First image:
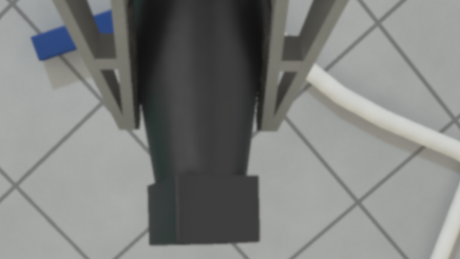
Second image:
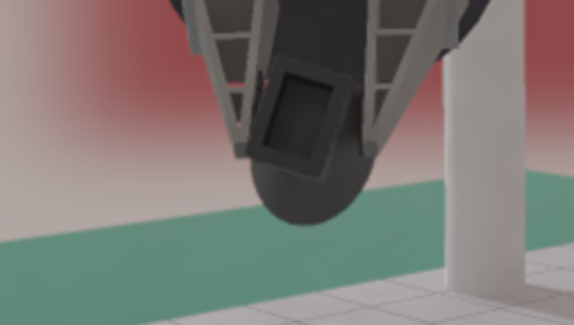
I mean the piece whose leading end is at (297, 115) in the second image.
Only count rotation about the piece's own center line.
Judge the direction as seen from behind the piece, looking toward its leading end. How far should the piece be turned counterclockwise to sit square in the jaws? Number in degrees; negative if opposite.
-18

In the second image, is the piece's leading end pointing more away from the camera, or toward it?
toward
